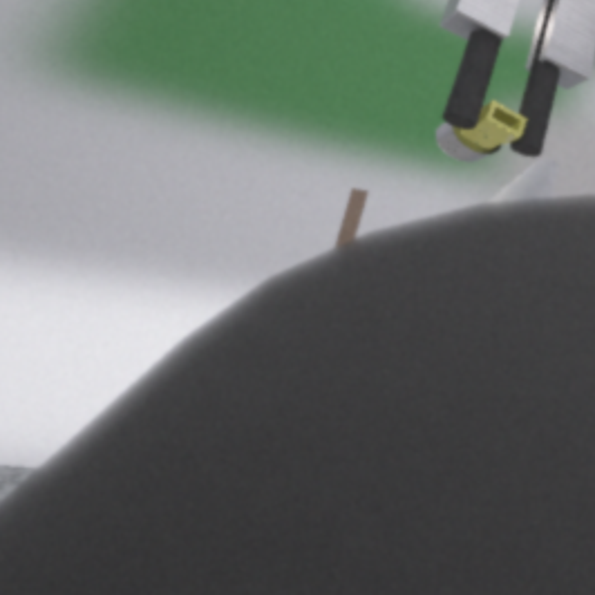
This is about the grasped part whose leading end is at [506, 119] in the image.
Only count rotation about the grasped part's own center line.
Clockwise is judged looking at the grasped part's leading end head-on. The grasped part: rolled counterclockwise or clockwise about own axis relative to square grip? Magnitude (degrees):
5 deg clockwise
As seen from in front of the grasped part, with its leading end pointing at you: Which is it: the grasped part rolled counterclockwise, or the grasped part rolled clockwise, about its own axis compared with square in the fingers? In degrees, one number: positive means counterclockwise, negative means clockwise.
-5
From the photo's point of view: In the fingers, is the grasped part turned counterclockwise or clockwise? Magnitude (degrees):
5 deg clockwise
